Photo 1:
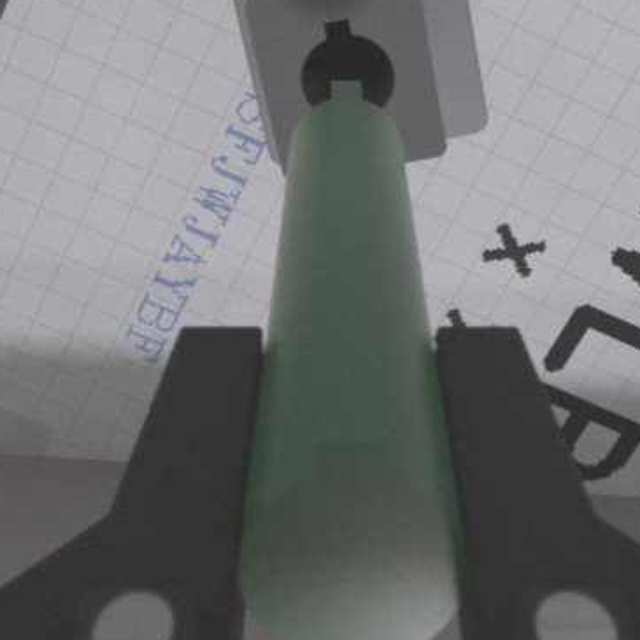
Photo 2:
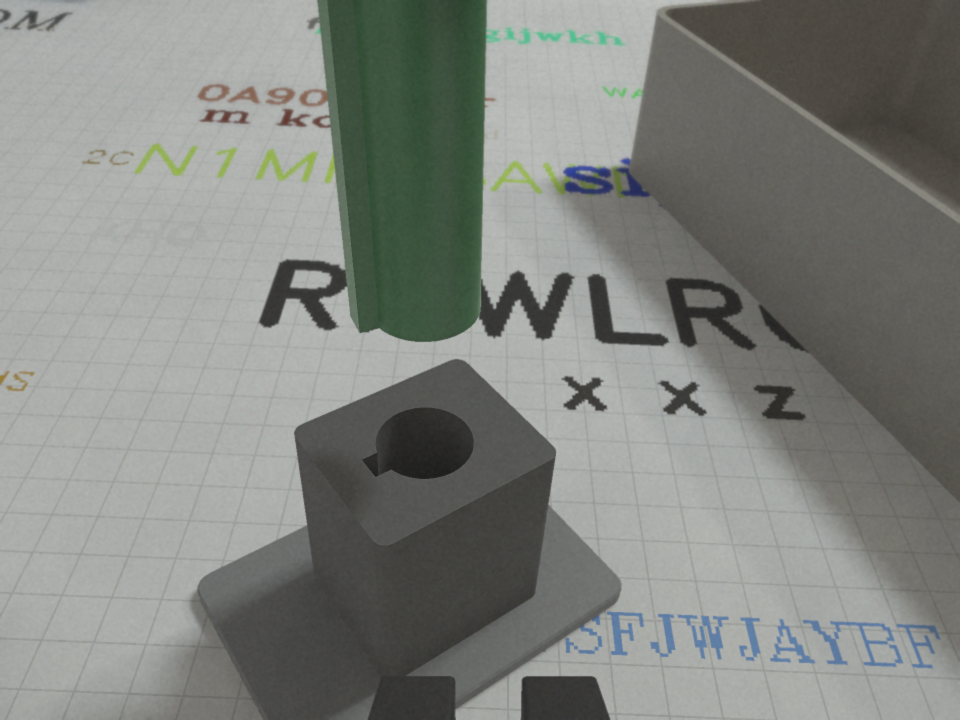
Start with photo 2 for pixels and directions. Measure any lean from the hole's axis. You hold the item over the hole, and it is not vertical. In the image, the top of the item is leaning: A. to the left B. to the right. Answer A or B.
A
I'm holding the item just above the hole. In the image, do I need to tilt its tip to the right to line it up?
No
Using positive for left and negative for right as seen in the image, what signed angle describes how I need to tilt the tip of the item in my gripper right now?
2°
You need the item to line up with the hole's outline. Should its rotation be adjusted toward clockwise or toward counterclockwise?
It should be adjusted toward counterclockwise.
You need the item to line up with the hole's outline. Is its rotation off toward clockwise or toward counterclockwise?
It's off toward clockwise.
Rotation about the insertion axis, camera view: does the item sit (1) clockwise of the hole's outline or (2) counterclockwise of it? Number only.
1
